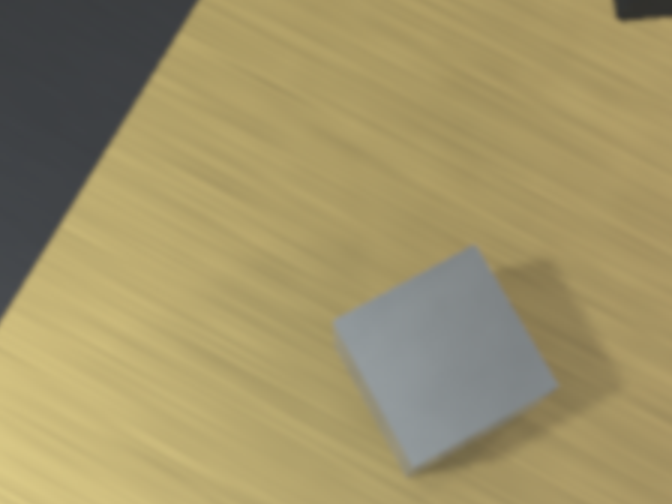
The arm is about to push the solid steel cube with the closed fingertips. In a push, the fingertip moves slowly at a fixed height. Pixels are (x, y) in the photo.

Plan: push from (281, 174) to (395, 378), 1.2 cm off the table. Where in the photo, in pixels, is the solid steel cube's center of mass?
(439, 365)

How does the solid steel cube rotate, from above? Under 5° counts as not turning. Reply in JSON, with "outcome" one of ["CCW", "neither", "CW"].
{"outcome": "CCW"}
